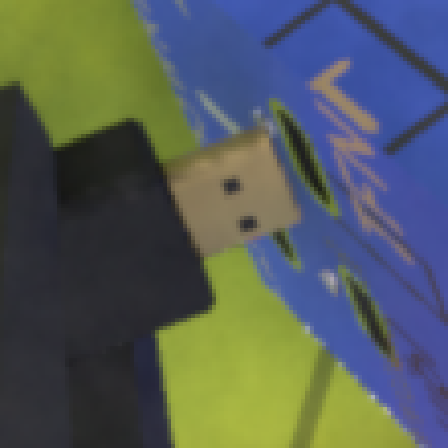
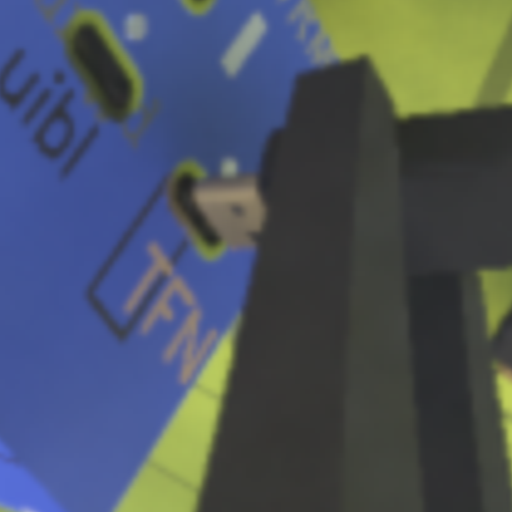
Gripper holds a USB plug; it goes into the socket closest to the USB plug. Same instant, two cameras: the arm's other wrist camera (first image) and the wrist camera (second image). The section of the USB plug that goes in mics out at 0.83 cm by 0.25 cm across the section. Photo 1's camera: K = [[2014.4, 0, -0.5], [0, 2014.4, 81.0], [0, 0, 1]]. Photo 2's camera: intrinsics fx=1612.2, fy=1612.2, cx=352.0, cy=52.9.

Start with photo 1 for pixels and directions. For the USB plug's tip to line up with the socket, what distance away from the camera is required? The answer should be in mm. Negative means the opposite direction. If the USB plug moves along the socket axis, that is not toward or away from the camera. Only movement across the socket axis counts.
0
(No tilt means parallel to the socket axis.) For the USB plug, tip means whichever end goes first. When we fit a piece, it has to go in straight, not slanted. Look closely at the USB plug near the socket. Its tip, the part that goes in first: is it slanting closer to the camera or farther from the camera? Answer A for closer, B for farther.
A
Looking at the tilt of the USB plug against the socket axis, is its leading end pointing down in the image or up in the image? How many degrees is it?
down, 15 degrees
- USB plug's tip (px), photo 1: (285, 171)
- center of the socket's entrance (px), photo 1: (304, 157)
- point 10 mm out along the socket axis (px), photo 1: (175, 251)
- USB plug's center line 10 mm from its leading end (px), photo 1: (134, 230)
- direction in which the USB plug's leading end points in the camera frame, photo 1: [0.92, -0.37, -0.11]
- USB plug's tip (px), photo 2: (213, 214)
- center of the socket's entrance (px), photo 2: (199, 210)
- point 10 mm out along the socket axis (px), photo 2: (295, 232)
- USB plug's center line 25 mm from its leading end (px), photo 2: (506, 188)
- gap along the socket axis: 2 mm
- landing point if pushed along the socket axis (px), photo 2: (199, 211)
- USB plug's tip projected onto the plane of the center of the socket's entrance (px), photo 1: (304, 157)
